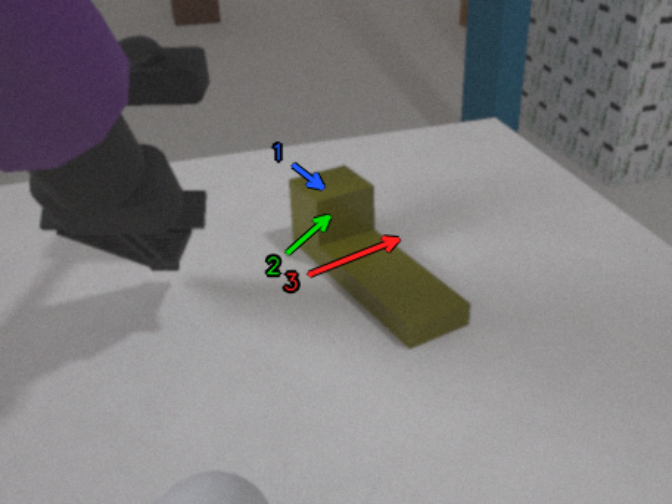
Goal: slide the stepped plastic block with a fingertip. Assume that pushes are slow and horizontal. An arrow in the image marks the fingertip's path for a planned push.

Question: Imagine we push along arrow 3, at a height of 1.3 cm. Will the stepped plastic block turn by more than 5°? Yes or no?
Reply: Yes
